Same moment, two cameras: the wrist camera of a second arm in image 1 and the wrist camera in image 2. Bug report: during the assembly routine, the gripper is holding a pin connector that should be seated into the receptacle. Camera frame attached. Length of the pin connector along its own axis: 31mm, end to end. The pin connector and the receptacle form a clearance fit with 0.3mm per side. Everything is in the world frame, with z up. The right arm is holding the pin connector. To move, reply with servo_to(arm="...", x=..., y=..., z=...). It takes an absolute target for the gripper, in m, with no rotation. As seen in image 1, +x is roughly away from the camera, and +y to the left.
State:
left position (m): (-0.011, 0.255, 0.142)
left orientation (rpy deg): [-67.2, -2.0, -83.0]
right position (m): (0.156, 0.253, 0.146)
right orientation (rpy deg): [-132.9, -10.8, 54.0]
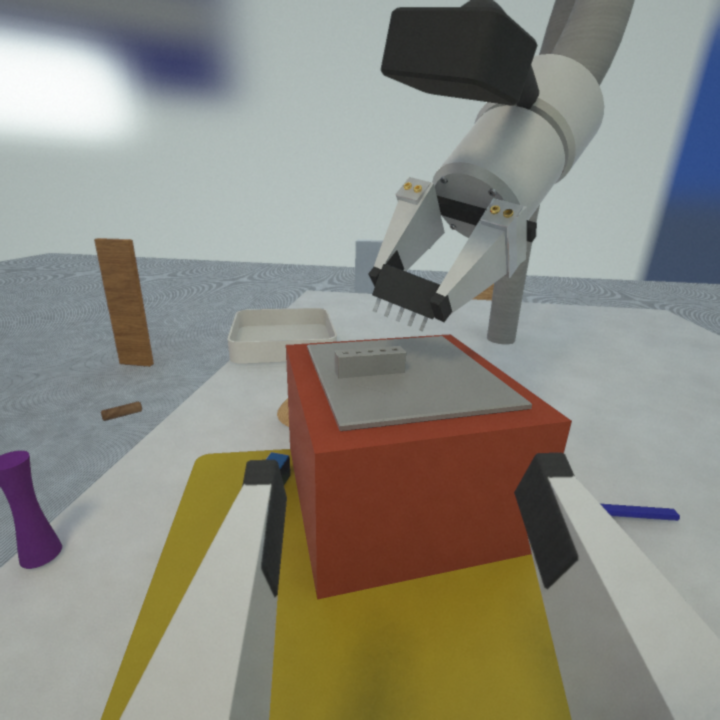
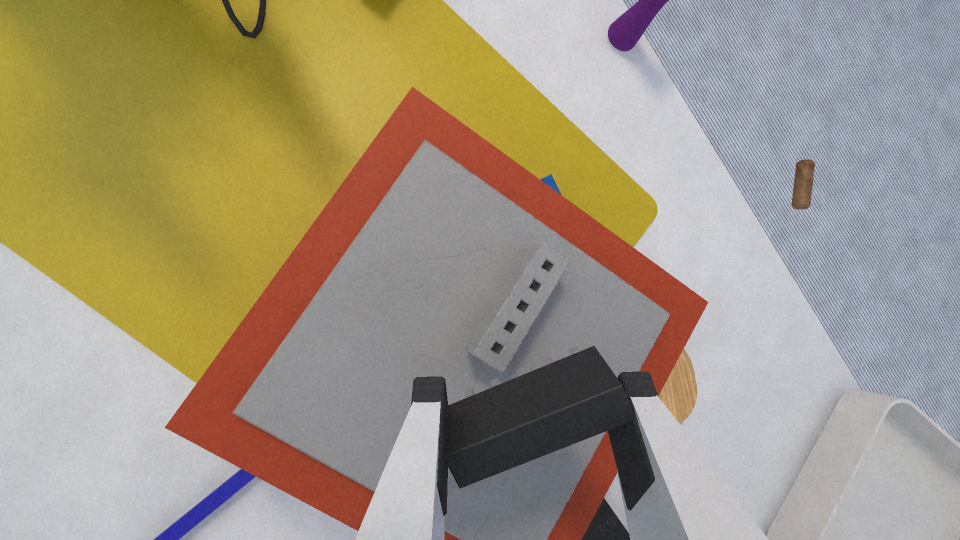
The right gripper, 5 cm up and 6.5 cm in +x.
servo_to(arm="right", x=0.221, y=0.253, z=0.196)
